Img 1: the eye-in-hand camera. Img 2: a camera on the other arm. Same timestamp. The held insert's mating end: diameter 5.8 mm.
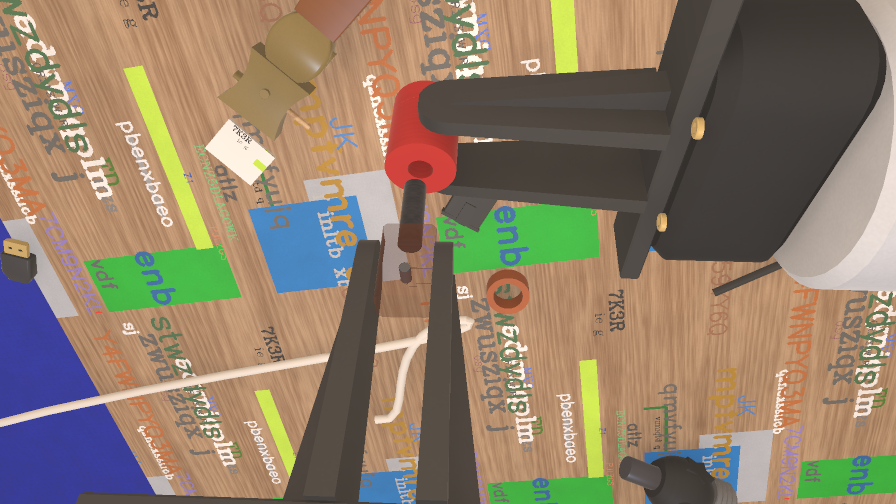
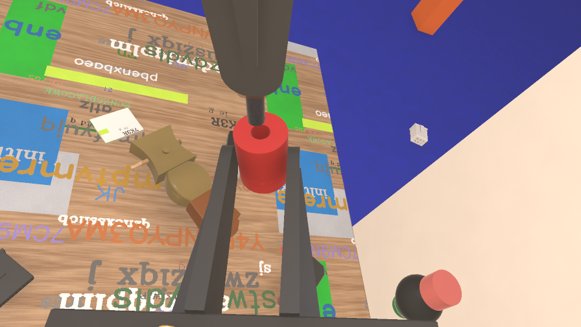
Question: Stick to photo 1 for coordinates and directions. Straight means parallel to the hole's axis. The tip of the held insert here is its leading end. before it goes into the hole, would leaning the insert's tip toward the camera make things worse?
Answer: no

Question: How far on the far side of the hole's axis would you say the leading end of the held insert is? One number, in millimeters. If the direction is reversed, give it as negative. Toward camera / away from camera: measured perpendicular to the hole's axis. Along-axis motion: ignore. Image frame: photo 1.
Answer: 1

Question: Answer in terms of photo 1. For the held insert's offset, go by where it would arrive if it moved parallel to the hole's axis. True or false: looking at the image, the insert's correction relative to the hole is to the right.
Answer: True

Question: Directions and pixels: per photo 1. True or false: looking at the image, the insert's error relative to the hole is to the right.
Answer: False
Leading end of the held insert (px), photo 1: [415, 186]
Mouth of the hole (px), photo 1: [420, 169]
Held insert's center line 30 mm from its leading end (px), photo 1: [406, 282]
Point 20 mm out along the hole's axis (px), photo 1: [413, 230]
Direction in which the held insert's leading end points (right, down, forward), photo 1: [0.04, -0.78, 0.62]
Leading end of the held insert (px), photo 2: [256, 119]
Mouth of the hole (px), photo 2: [260, 131]
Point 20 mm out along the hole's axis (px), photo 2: [256, 87]
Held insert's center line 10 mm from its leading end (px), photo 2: [255, 98]
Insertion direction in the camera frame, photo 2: [0.01, 0.60, 0.80]
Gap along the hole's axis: 5 mm
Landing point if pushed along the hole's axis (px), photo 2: [257, 129]
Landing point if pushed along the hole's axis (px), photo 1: [417, 172]

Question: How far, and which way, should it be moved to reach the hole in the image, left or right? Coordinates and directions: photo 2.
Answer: 1 mm right

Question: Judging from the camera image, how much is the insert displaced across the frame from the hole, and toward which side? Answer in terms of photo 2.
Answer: 1 mm toward the left
